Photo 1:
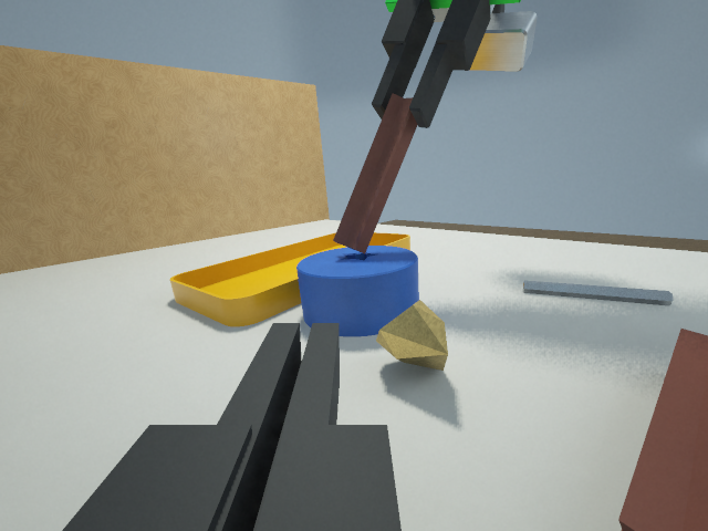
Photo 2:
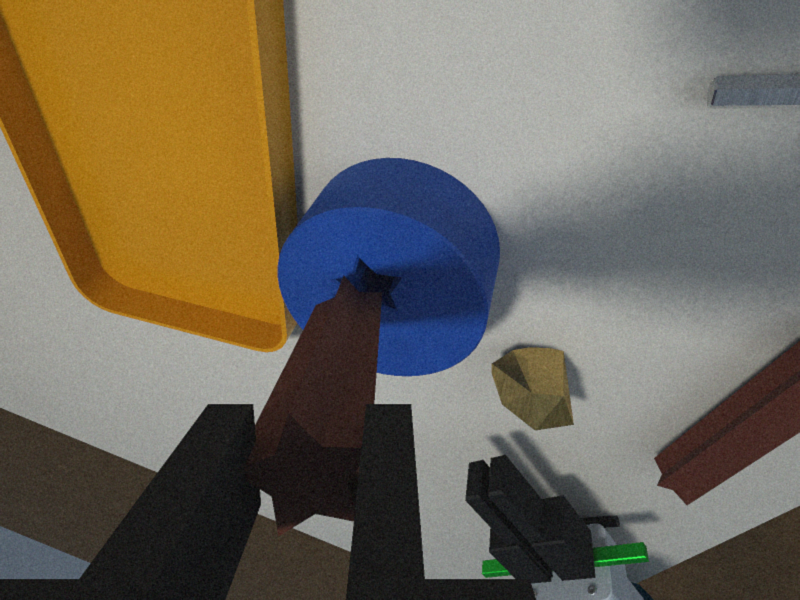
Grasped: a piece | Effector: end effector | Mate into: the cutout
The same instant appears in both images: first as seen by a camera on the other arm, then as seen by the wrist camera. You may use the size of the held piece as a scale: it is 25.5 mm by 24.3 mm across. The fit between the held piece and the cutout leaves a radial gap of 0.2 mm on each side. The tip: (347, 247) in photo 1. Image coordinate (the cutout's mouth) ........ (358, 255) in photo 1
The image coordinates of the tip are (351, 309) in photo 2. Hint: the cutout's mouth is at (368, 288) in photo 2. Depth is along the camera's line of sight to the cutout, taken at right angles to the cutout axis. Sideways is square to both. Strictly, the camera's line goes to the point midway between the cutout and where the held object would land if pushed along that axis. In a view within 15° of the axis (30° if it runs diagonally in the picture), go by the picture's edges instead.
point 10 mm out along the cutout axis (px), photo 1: (357, 242)
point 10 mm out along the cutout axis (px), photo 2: (360, 305)
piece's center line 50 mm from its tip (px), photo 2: (338, 358)
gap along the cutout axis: 7.4 mm
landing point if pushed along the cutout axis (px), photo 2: (357, 296)
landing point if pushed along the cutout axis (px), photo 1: (348, 256)

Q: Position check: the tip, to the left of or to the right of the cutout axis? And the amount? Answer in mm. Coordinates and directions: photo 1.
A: left, 6.9 mm

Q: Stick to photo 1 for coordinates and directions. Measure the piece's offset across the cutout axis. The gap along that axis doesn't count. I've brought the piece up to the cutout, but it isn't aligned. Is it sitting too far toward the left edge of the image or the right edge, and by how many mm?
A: The left edge, 6.9 mm

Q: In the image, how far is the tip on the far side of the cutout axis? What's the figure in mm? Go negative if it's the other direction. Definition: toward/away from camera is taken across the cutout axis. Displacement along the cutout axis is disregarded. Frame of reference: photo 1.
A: -1.2

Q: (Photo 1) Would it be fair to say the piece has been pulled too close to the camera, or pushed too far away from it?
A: pulled

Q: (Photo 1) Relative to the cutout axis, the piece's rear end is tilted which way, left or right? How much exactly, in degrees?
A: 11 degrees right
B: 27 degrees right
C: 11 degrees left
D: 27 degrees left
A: B

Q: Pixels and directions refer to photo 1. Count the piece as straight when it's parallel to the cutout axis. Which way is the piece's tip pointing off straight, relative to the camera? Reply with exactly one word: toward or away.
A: toward

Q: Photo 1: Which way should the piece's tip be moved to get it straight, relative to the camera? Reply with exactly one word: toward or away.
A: away

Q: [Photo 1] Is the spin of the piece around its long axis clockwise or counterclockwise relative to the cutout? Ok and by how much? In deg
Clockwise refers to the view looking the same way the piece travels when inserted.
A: 0 degrees

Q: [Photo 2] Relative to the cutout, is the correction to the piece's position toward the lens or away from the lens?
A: Toward the lens

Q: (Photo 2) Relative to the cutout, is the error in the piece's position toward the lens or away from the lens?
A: Away from the lens
